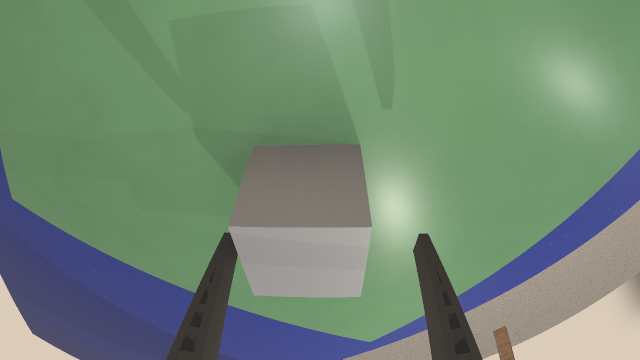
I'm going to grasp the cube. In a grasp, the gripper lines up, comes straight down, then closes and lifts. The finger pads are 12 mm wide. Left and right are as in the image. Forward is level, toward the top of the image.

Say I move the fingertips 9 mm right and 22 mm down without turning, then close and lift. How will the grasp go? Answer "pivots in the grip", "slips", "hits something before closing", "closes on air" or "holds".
hits something before closing

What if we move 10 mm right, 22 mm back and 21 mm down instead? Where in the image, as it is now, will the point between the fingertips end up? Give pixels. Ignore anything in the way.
(343, 238)

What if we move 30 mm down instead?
(326, 196)

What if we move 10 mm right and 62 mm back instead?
(341, 306)
